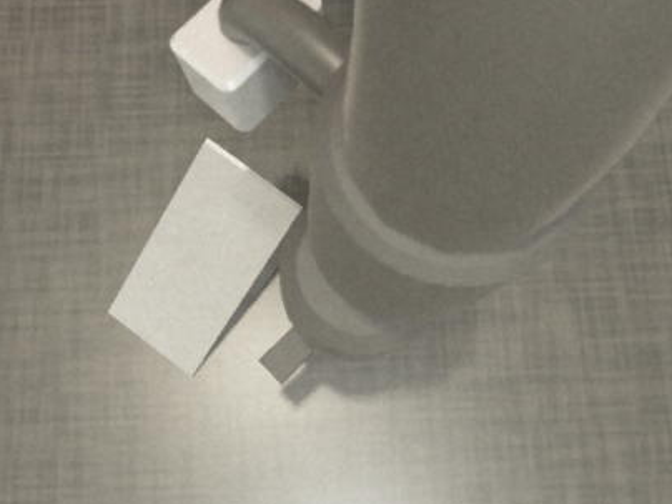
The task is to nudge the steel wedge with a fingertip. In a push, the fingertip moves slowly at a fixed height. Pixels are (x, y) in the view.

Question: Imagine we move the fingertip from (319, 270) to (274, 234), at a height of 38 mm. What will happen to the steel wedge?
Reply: It slides, and turns counterclockwise by about 5° (seen from above).
